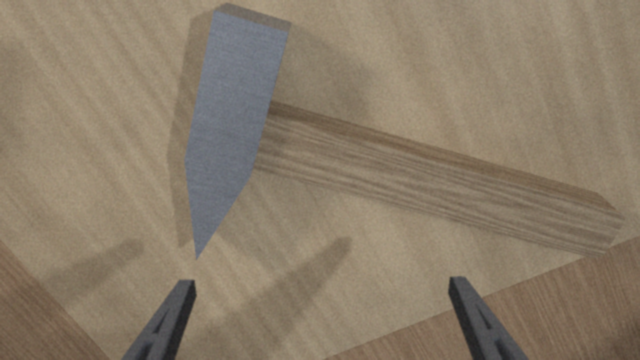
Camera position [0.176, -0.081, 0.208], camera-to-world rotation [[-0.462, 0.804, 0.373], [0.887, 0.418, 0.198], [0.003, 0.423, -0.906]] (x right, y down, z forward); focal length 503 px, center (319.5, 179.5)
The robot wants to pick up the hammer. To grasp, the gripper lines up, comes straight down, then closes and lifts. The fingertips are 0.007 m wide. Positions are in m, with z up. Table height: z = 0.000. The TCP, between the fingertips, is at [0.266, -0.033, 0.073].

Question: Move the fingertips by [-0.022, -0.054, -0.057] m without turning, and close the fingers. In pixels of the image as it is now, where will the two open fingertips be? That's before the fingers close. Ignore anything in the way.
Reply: [119, 105] and [330, 102]

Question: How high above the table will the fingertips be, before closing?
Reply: 0.016 m

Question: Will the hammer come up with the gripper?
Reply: Yes
